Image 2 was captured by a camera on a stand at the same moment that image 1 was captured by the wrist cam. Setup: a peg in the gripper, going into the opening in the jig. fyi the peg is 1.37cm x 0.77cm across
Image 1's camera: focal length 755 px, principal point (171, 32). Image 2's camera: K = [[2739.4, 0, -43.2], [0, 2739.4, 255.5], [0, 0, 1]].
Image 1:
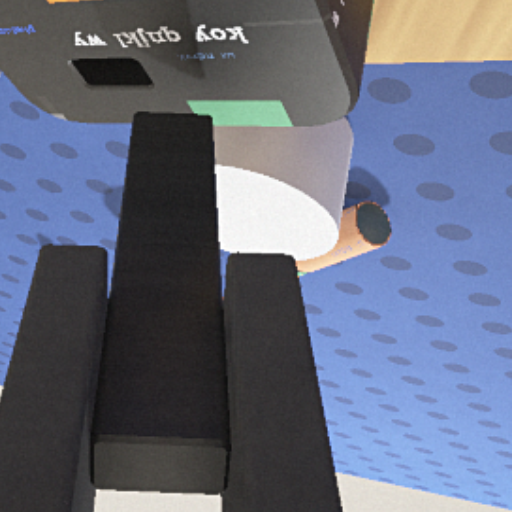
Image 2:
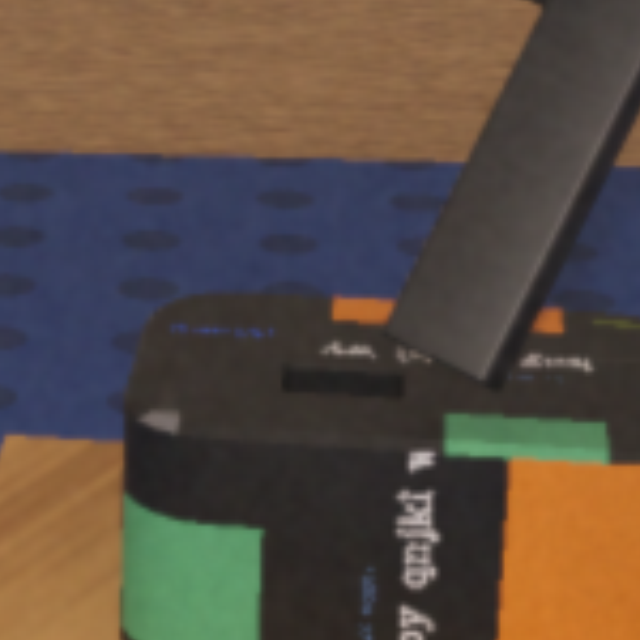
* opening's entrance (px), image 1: (110, 74)
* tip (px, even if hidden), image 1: (172, 131)
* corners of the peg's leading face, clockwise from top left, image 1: (135, 112), (210, 115), (208, 149), (135, 146)
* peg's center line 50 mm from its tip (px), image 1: (163, 366)
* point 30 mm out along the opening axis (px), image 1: (47, 229)
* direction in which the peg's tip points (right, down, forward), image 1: [0.02, -0.41, 0.91]
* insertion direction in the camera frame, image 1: [0.28, -0.76, 0.59]
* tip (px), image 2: (439, 363)
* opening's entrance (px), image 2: (343, 379)
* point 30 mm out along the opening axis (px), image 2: (354, 132)
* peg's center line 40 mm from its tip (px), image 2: (601, 41)
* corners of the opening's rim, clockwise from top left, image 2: (284, 363), (404, 370), (403, 397), (280, 389)
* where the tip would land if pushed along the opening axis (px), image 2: (436, 414)
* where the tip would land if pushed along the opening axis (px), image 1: (181, 102)

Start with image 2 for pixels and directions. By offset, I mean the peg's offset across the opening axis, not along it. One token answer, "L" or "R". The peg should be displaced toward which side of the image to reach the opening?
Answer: L

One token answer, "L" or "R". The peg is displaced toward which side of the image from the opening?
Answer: R

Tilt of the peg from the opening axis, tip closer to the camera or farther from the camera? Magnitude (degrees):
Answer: closer, 22 deg

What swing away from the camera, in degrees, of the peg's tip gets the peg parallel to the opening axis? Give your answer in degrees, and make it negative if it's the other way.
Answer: 22

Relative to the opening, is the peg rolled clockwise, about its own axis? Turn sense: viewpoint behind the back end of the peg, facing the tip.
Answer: yes

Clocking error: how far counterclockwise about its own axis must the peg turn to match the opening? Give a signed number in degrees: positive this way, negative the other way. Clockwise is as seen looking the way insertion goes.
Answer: 21

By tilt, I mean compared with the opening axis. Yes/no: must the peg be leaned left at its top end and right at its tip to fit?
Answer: yes

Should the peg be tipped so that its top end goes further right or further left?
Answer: left

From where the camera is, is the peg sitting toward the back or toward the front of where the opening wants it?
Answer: front

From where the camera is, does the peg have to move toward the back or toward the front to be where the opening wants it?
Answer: back
